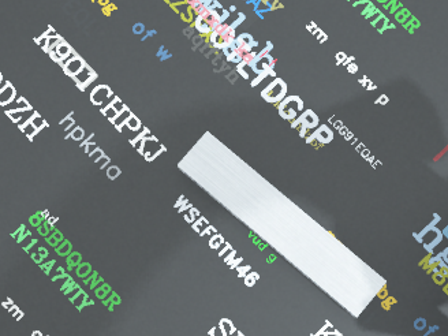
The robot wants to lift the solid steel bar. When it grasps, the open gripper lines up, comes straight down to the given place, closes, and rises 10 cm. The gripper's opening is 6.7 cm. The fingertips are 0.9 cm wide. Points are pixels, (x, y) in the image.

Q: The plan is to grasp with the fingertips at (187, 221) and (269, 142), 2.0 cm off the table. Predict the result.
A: The fingers miss it, and close on air.
